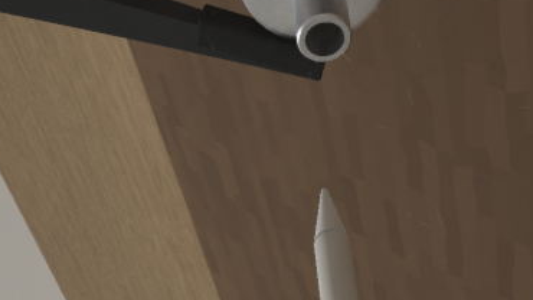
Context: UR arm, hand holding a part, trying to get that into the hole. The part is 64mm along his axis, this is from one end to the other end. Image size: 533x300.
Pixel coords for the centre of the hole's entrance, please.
[324, 39]

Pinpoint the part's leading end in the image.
[324, 190]

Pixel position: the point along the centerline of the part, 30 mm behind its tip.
[337, 284]

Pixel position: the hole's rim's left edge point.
[305, 42]

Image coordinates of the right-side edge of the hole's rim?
[344, 36]

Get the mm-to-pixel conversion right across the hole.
4.9

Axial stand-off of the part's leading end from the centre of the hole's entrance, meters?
0.0115 m

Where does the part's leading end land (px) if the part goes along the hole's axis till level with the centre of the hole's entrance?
[320, 154]

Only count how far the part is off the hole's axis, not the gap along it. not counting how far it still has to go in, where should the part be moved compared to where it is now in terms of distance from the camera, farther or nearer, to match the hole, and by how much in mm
nearer, 31.5 mm

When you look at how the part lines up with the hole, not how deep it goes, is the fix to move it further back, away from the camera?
No

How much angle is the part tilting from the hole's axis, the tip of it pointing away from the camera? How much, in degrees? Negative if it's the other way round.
8

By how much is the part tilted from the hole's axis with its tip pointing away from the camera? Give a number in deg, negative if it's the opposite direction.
8

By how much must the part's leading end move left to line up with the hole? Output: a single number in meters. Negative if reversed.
-0.0041
